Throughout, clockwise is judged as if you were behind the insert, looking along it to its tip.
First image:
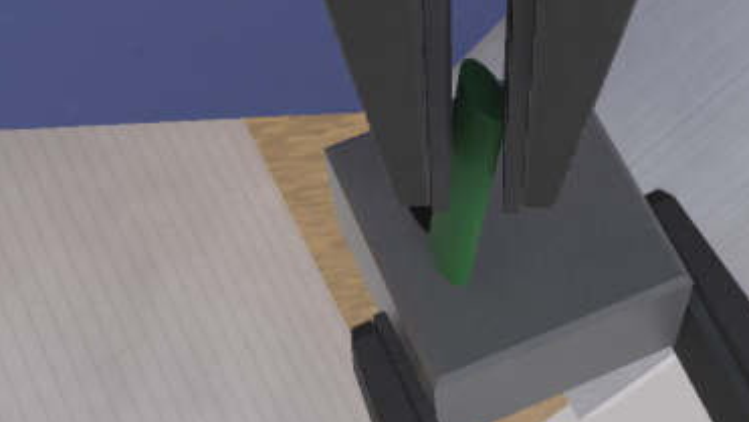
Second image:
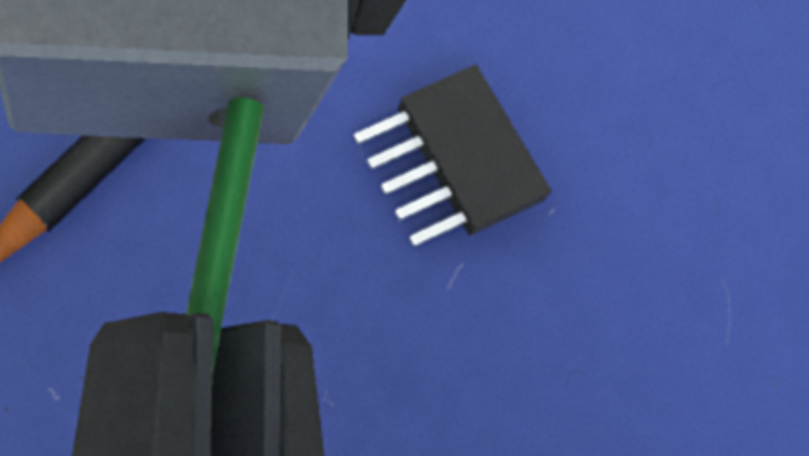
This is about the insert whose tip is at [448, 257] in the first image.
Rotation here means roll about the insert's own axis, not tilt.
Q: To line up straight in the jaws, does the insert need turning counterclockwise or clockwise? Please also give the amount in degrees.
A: 26° clockwise
